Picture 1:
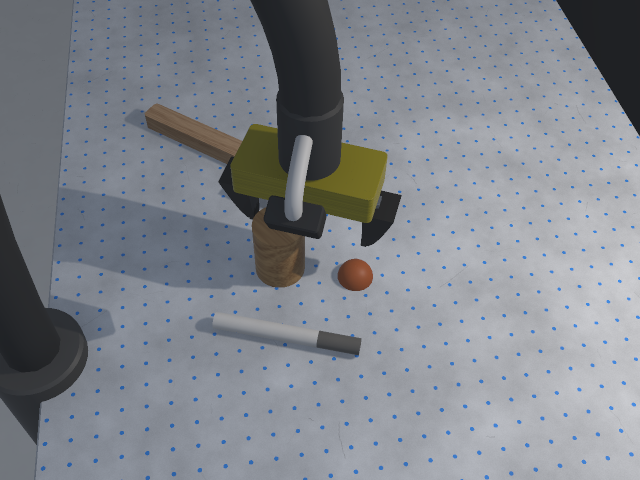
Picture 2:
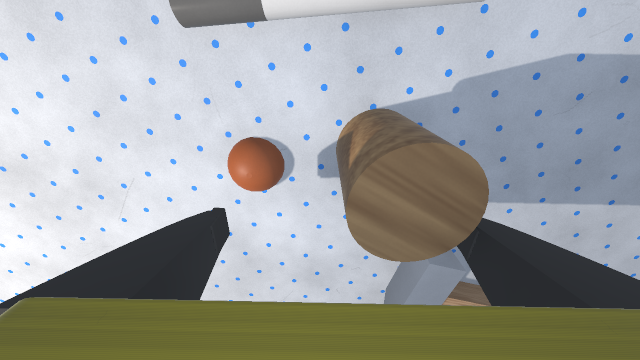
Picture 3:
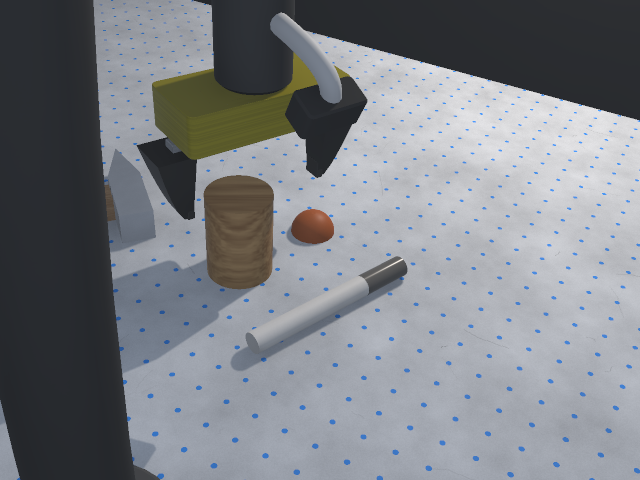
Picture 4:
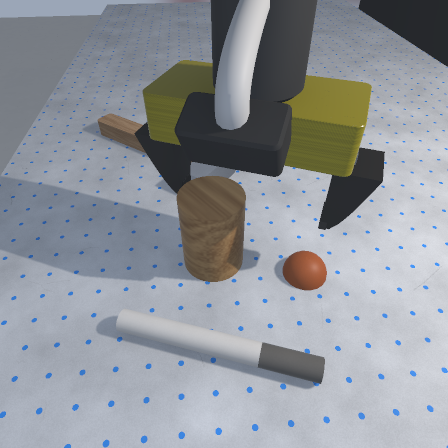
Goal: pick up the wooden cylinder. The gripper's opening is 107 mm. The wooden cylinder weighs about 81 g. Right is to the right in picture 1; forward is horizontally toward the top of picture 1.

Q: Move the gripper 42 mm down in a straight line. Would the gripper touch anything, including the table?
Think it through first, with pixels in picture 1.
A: Path of the gripper's tip: (309, 227) to (309, 252)
Height above the table: 50 mm to 8 mm
After 33 mm, a finger hits the dome at (359, 265).
Answer: Yes
